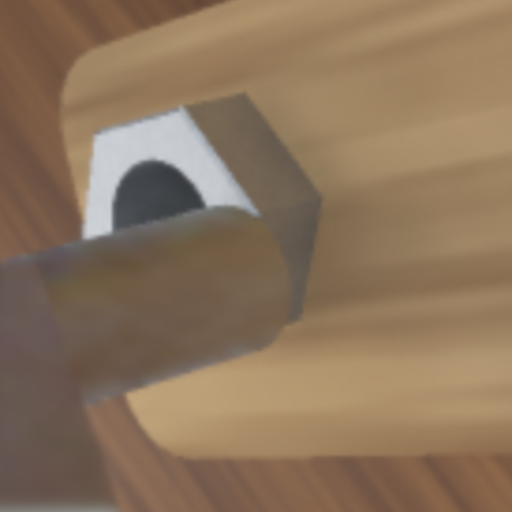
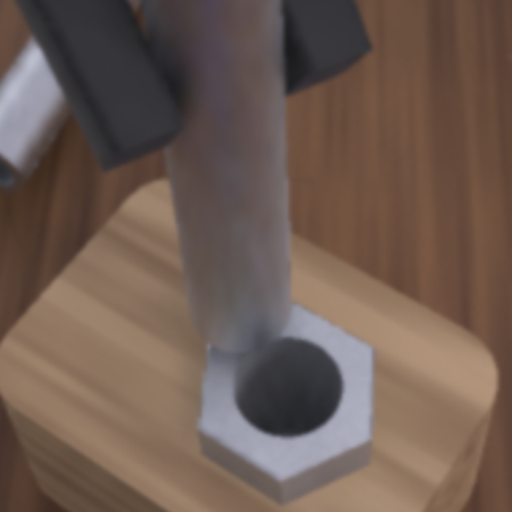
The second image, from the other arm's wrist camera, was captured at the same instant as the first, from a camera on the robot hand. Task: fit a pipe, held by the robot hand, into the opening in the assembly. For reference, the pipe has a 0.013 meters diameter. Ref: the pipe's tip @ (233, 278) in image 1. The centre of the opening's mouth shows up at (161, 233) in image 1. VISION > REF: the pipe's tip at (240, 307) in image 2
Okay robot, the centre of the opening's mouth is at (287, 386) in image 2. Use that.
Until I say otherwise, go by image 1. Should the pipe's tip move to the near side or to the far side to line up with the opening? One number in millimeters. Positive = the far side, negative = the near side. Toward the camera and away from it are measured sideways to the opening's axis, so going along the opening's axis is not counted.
+10.1
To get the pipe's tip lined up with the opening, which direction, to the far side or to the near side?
Far side
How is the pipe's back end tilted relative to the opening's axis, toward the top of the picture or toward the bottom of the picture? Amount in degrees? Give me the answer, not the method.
0°
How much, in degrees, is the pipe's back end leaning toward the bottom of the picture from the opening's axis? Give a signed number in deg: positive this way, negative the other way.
0
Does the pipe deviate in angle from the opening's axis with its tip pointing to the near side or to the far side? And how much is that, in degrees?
0°
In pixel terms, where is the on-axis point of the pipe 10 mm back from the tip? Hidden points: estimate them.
(145, 304)
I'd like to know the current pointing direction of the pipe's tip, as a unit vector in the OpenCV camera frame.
[0.85, -0.21, 0.48]
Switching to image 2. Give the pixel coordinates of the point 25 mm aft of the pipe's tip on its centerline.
(230, 197)
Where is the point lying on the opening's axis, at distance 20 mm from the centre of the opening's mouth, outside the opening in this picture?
(284, 305)
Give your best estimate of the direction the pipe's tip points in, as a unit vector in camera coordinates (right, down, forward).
[0.02, 0.58, 0.82]
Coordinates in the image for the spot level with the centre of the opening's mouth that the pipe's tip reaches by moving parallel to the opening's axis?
(241, 316)
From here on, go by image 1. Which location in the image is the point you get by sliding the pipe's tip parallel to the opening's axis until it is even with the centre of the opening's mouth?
(254, 272)
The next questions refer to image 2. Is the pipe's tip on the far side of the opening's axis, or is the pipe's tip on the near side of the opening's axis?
Far side
